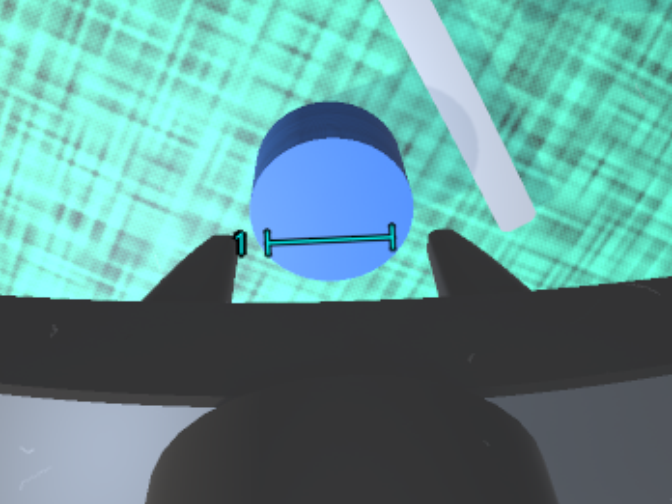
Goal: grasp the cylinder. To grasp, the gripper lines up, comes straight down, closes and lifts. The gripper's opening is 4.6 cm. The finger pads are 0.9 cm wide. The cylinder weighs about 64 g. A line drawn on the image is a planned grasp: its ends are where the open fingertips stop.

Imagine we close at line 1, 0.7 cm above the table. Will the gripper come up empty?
Yes
